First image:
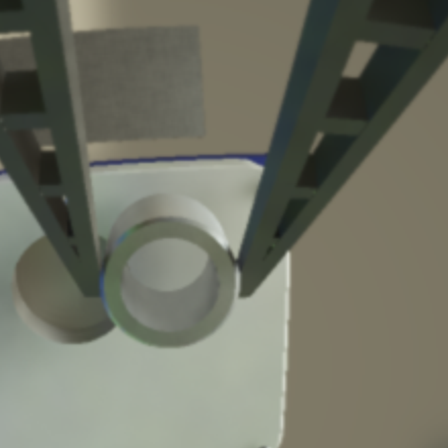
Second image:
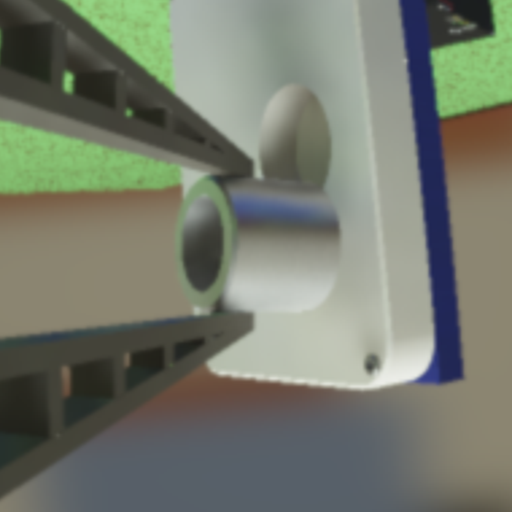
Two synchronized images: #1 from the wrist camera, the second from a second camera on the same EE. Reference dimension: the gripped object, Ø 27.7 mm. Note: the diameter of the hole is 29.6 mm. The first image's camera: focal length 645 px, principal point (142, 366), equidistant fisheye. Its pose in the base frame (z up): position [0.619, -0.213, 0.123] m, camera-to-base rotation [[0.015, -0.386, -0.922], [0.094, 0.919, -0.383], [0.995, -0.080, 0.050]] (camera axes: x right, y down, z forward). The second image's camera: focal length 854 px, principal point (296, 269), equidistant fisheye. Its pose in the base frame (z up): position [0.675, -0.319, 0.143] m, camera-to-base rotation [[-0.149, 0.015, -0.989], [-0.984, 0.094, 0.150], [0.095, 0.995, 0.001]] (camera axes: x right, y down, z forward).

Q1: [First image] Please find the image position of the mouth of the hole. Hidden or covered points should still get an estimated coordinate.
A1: (71, 288)

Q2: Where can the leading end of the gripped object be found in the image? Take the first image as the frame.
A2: (166, 251)

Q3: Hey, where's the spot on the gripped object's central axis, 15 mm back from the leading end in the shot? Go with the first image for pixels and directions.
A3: (168, 271)

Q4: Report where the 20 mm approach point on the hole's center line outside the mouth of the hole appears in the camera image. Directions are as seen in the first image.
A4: (69, 316)

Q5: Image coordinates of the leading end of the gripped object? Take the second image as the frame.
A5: (303, 246)

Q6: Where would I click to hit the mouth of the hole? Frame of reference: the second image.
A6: (292, 148)

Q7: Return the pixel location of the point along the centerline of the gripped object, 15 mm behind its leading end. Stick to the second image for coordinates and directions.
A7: (242, 244)

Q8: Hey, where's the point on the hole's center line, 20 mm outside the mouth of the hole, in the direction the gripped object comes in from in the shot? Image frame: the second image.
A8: (216, 148)

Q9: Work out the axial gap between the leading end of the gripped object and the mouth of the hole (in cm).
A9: 0.6

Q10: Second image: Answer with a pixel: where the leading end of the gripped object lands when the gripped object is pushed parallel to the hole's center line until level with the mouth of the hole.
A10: (325, 244)

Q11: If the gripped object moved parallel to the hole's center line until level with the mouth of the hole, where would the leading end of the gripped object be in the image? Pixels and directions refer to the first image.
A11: (163, 245)

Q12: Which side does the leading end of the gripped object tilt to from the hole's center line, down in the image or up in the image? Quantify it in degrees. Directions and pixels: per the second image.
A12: 4.8° down

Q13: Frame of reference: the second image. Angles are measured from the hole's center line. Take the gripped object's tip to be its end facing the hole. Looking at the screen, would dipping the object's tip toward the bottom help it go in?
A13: No

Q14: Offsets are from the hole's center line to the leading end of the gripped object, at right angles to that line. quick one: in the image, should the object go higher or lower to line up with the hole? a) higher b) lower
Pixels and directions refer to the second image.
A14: a

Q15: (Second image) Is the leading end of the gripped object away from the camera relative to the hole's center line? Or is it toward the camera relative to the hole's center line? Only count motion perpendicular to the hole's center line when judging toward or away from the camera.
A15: toward

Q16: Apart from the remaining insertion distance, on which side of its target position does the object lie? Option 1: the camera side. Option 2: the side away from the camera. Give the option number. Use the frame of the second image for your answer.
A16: 1
